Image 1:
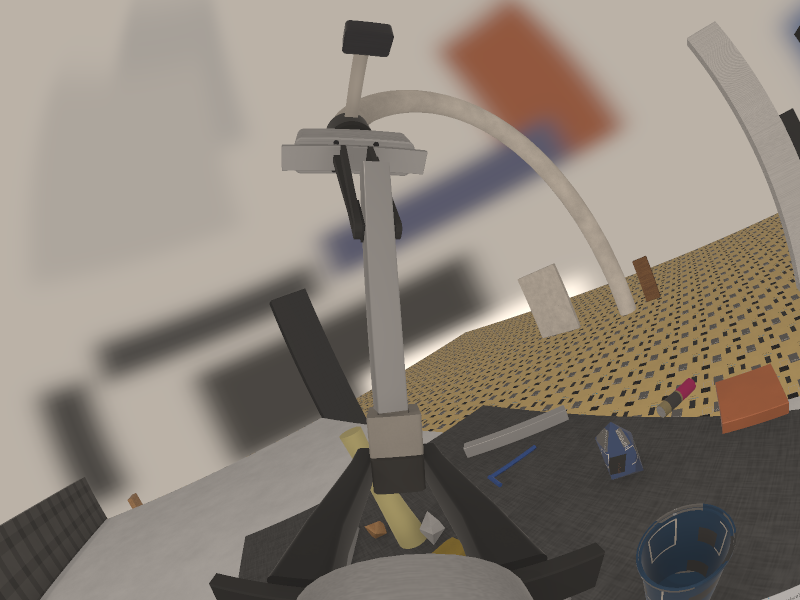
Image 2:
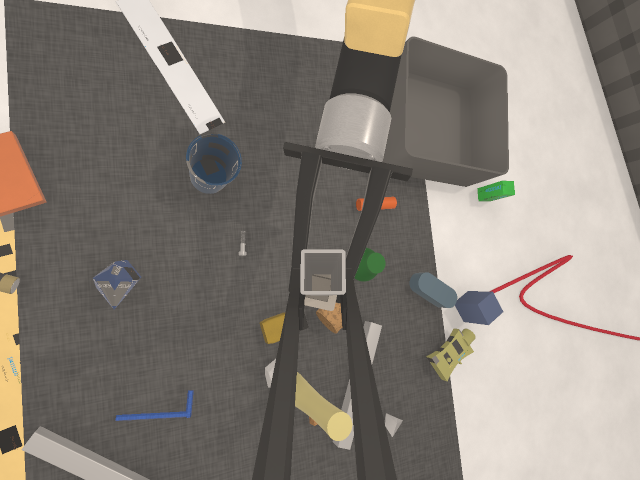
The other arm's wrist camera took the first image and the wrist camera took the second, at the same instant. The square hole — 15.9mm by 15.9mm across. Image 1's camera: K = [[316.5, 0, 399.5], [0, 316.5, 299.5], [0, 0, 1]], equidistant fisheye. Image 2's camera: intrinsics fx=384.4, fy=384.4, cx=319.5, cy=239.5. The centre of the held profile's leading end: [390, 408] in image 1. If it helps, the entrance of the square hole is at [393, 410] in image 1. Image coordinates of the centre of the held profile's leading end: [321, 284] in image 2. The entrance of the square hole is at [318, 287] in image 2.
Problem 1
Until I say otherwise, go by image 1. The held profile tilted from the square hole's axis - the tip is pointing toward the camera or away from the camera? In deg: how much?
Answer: 0°
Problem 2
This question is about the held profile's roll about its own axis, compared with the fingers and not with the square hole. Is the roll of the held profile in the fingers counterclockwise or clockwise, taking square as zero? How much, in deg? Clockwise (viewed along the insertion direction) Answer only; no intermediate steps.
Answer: 0°
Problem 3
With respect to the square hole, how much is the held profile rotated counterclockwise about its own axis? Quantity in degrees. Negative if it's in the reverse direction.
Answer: 13
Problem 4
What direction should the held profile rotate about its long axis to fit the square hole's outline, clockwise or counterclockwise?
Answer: clockwise
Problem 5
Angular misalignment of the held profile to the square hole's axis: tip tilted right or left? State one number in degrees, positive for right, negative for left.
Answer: 0
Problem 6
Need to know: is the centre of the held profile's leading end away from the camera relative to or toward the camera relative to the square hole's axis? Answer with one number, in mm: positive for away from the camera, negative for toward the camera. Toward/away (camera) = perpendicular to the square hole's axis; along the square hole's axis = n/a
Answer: -2.9
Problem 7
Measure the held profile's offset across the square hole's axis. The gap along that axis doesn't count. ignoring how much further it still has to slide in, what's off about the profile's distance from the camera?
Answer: it's too close
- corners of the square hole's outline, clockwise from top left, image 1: [378, 408], [407, 406], [409, 412], [377, 415]
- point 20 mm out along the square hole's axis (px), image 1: [390, 372]
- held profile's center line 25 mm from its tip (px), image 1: [386, 360]
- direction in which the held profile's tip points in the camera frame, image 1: [0.07, 0.99, -0.12]
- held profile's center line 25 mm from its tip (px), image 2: [321, 282]
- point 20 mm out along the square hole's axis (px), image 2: [318, 287]
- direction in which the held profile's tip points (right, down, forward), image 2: [0.00, 0.14, 0.99]
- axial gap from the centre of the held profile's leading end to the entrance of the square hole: 1.6 mm
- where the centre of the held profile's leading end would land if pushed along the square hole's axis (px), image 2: [321, 284]
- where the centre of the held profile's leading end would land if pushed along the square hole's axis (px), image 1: [390, 411]
